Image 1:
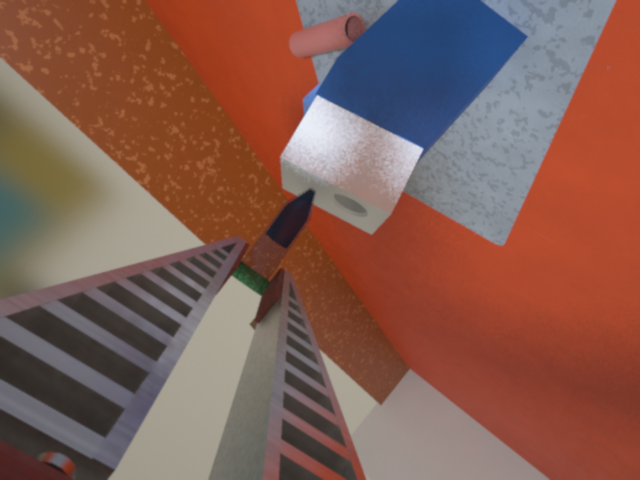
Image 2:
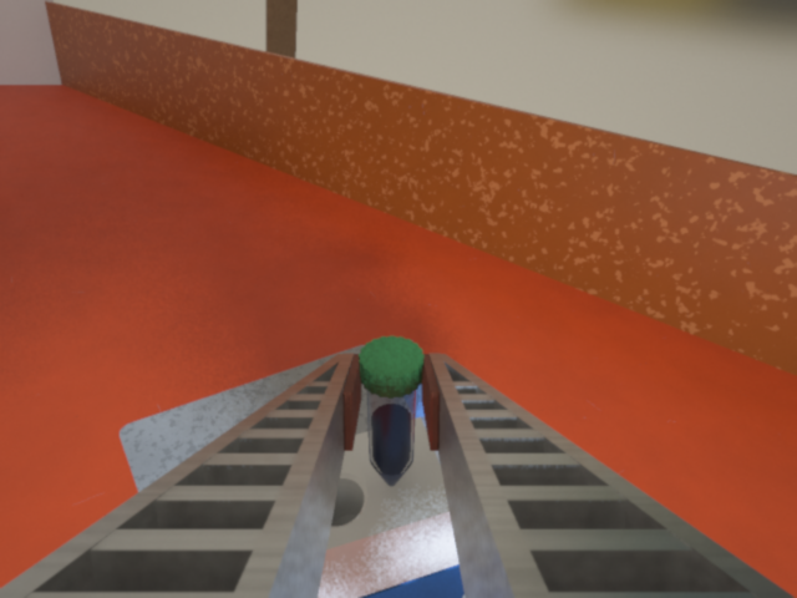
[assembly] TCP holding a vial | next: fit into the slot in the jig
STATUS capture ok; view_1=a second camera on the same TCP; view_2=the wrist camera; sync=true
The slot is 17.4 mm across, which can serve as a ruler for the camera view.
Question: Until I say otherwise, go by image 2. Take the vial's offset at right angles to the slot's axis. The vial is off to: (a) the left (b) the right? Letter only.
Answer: b
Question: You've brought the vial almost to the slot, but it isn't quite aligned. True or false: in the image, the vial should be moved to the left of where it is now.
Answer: True
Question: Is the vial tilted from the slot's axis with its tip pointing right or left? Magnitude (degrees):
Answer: 6° left
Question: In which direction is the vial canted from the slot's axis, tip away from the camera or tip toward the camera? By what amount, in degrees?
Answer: 1° toward
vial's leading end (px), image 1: (313, 189)
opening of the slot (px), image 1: (348, 205)
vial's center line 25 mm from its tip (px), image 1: (283, 231)
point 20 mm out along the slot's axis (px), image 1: (329, 241)
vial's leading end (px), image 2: (391, 481)
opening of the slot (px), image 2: (338, 499)
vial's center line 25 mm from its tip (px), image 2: (391, 430)
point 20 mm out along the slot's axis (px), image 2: (327, 462)
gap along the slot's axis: 1 mm
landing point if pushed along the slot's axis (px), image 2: (391, 483)
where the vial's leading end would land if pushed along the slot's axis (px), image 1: (314, 187)
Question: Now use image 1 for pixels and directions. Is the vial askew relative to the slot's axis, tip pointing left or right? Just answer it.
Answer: right
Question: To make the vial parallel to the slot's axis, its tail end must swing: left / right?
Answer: right
